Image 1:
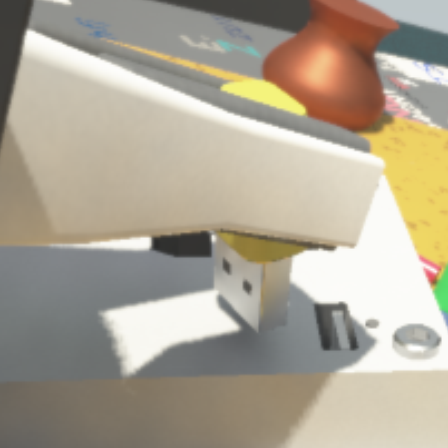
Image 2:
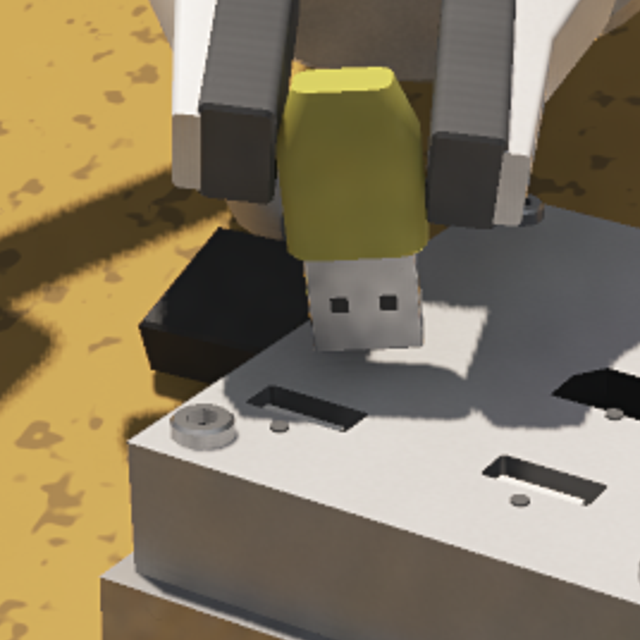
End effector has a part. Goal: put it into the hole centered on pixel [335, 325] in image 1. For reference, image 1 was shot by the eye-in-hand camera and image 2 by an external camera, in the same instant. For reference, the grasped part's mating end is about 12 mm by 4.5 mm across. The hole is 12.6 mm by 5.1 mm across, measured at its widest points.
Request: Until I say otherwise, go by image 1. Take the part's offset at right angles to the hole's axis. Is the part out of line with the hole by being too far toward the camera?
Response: Yes
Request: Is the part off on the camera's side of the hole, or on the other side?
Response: the camera's side
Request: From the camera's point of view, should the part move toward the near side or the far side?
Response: Toward the far side.
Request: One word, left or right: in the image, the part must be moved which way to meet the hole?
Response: right
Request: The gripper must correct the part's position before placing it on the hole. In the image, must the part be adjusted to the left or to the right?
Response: To the right
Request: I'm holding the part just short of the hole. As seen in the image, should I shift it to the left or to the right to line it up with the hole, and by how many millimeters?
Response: To the right, 12.0 mm
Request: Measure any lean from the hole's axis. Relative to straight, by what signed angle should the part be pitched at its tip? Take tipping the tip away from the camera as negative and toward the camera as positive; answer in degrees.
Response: +4.5°
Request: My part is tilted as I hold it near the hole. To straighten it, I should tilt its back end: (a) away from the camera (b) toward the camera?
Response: a
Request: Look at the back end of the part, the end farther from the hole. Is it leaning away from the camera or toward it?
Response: Toward it
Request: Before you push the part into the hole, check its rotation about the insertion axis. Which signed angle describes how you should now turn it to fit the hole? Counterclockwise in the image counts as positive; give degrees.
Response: -29.1°
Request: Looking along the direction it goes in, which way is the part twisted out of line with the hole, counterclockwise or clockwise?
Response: It's twisted 29.1° counterclockwise out of line.
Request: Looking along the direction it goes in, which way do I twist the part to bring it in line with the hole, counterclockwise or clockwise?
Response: Twist it 29.1° clockwise.
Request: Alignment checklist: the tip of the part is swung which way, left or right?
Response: left
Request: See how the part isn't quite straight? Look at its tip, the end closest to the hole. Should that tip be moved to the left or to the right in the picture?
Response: Right
